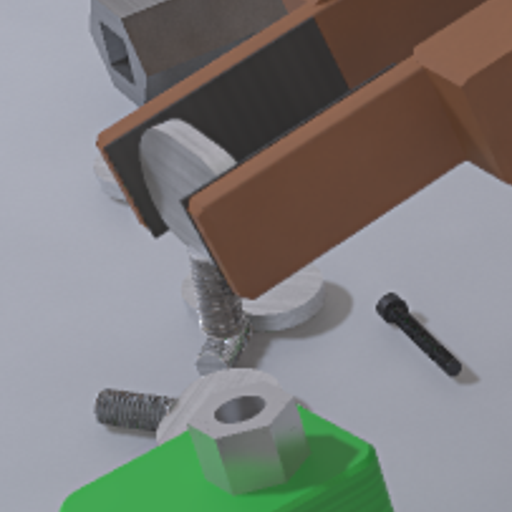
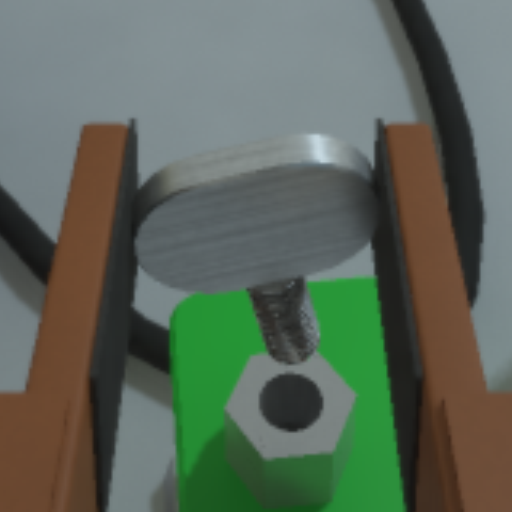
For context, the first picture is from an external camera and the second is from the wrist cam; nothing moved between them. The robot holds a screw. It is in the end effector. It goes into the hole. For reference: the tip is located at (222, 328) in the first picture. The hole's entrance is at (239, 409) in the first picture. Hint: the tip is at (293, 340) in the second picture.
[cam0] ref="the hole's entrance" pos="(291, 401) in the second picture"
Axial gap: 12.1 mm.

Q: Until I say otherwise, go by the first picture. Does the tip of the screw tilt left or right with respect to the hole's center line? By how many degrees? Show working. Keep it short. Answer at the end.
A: Tip at (222, 328)
20 mm back along its center line: (204, 201)
If it were straight, that would be at (179, 195)
The difference has a component of 21.5 px right
At about 7.88 px/mm, that's 21.5 / 7.88 = 2.7 mm
Its rear end leans asin(2.7 / 20) = 8° that way, so its tip points left
So: 8° left
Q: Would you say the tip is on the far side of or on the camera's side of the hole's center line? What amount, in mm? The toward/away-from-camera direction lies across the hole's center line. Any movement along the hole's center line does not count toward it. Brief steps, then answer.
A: The first picture: tip at (222, 328), hole at (239, 409)
The second picture: tip at (293, 340), hole at (291, 401)
Let g be the gap along the axis, d the offset away from the first picture's camera, and s the offset to the right in the first picture
s ≈ 1.2 mm
In the first picture it looks 10.9 mm out along the axis: 0.88 g + 0.47 d = 10.9
In the second picture it looks 0.1 mm across the axis (right is positive): 0.97 d - 0.25 s = 0.1
Solving: g = 12.2 mm, d = 0.4 mm
So: 0.4 mm to the far side
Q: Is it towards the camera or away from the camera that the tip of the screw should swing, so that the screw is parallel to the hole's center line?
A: Towards
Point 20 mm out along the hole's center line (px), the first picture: (197, 280)
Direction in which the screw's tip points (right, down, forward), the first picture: [-0.03, 0.77, 0.64]
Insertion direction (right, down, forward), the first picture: [0.15, 0.82, 0.55]
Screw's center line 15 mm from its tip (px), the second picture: (267, 254)
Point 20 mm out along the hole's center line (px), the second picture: (293, 279)
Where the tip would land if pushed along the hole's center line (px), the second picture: (291, 411)
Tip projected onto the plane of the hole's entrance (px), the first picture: (247, 405)
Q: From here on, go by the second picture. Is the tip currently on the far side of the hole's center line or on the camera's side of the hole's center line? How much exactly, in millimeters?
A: 1.2 mm to the camera's side
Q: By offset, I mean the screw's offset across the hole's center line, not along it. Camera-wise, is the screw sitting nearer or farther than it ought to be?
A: nearer
